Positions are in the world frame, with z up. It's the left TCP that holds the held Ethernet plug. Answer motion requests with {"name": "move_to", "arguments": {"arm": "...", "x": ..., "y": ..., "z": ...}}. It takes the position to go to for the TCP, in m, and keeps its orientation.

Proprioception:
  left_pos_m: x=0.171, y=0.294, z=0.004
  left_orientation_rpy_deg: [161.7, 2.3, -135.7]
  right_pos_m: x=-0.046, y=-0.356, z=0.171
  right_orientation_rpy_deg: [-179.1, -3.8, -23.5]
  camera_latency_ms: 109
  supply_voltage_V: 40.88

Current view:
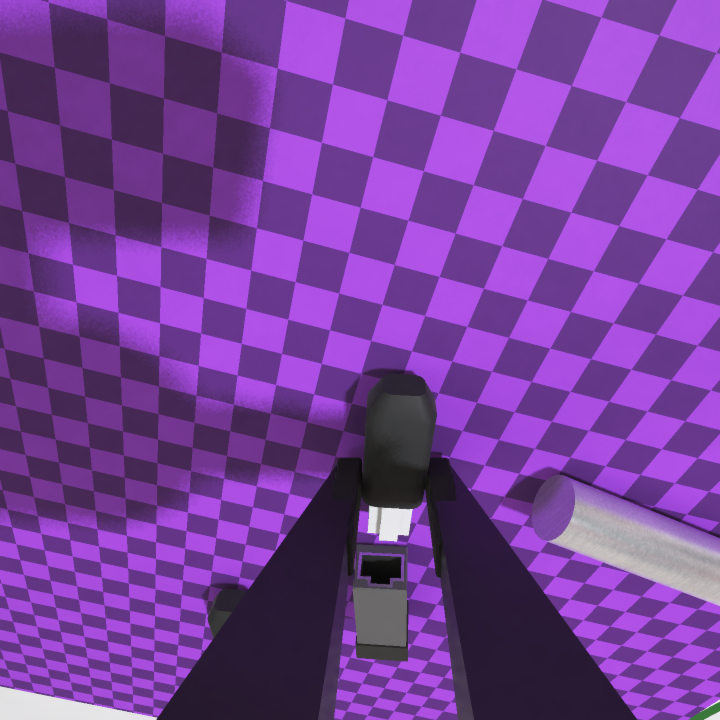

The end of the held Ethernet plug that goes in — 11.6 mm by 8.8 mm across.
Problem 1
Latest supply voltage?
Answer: 40.88 V
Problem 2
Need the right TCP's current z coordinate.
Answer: 0.171 m
